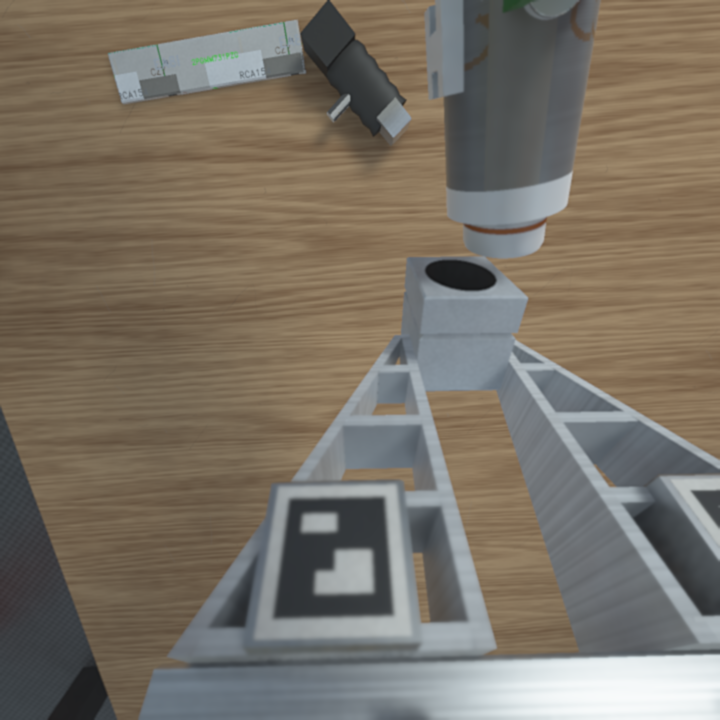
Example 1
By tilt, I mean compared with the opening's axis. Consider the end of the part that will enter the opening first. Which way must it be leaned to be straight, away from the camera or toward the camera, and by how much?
Toward the camera, 4.6°

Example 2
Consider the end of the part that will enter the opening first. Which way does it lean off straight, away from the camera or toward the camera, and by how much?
Away from the camera, 4.6°

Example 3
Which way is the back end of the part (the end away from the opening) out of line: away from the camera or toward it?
Toward it

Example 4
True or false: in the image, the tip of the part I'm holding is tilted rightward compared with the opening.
True

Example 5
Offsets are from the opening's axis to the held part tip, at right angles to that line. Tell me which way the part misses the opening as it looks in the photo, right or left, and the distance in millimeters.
Right, 6.9 millimeters

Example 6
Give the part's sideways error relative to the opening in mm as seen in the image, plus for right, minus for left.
+6.9 mm
